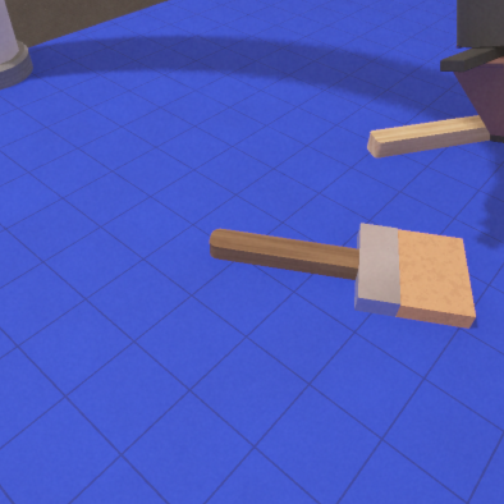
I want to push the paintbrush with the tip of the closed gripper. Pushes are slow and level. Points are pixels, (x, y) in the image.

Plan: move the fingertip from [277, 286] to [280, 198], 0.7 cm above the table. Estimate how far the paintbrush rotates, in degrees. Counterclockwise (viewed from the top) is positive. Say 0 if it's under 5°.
-40
